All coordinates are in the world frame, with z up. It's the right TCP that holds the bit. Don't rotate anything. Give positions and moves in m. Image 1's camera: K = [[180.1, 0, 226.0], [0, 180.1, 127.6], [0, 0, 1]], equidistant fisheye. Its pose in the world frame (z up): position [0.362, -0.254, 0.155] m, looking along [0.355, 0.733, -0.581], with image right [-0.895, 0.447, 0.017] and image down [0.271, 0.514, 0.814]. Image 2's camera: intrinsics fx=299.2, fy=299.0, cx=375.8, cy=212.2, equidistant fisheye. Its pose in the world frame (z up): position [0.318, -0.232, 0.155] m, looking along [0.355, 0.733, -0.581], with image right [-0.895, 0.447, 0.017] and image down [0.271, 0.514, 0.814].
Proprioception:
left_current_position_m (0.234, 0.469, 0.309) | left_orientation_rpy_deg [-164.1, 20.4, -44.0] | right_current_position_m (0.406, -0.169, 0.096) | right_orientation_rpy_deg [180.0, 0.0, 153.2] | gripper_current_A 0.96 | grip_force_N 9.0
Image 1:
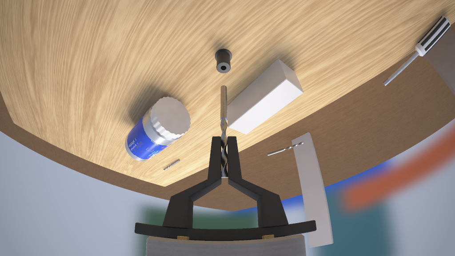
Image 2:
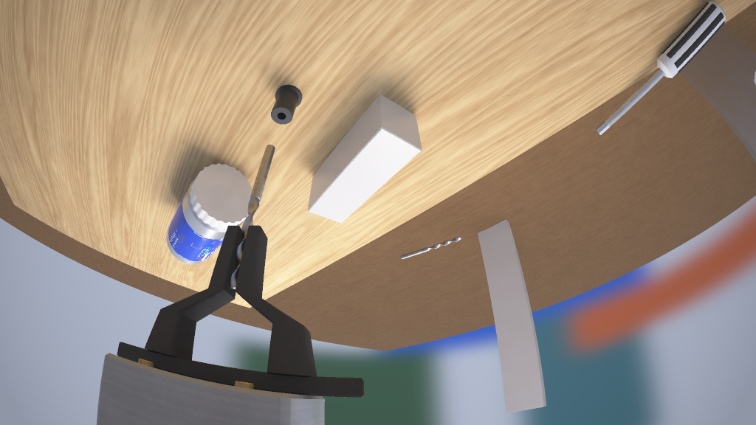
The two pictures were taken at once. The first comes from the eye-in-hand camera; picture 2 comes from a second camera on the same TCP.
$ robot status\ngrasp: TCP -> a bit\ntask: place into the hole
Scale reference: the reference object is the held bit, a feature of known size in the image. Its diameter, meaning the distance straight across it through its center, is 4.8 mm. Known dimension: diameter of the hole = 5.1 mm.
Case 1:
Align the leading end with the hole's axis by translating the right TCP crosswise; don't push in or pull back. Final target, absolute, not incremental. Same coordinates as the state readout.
(0.406, -0.169, 0.096)

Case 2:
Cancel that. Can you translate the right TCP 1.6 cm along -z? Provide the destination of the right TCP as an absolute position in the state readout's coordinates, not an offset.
(0.406, -0.169, 0.080)
